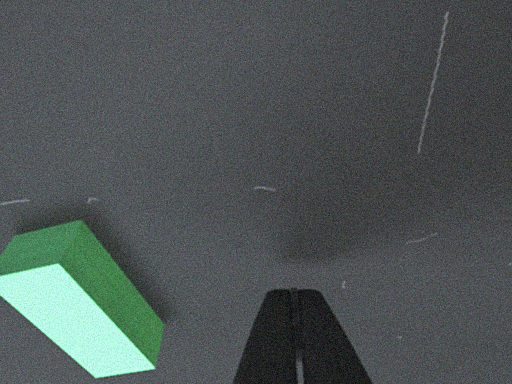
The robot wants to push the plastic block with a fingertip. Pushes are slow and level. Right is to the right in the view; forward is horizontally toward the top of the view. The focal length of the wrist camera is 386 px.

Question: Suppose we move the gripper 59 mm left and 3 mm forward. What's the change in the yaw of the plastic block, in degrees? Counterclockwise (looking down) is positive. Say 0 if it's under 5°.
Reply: 29

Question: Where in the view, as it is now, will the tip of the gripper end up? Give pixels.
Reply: (78, 285)
